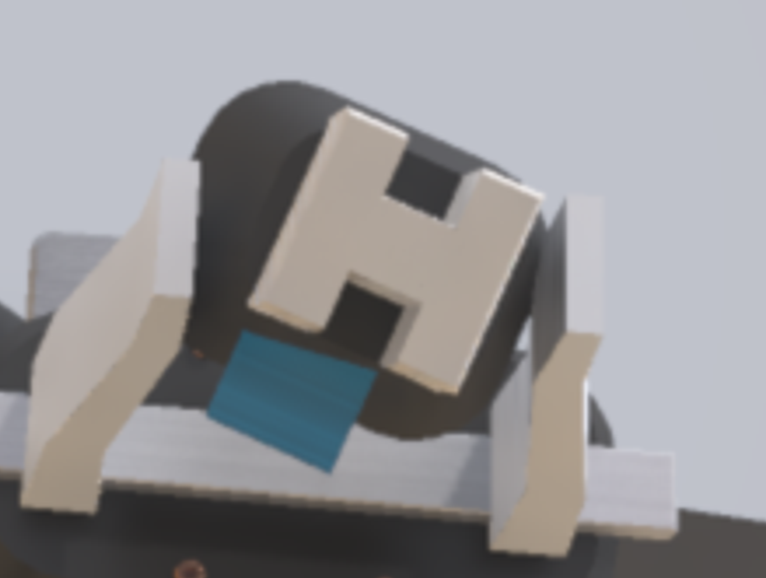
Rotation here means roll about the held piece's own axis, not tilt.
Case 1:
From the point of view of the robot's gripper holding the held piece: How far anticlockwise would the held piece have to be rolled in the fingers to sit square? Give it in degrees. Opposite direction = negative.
-19
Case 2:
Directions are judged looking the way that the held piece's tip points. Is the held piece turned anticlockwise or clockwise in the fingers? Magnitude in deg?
19° anticlockwise
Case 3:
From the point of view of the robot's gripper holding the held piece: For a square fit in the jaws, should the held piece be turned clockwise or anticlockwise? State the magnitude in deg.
19° clockwise
